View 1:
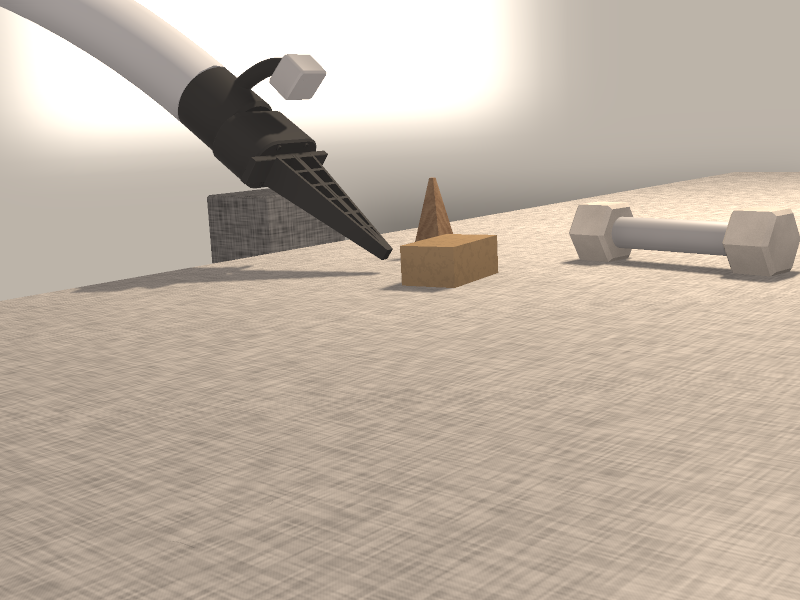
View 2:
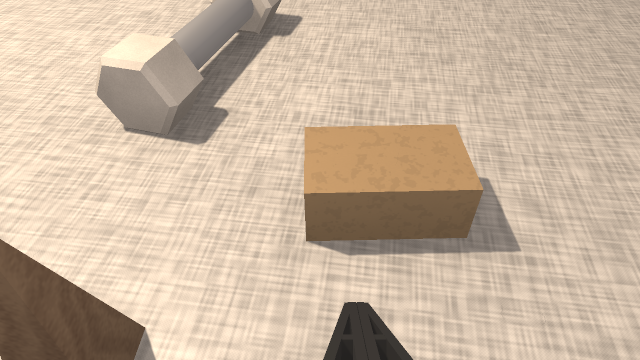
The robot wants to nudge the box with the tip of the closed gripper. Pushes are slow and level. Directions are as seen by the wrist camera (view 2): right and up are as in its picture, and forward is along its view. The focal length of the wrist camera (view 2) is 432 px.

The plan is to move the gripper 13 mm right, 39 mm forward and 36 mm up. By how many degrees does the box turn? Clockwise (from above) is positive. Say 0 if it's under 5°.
0

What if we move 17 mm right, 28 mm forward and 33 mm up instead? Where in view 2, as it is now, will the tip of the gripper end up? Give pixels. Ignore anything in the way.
(394, 209)

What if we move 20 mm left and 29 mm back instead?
(287, 352)
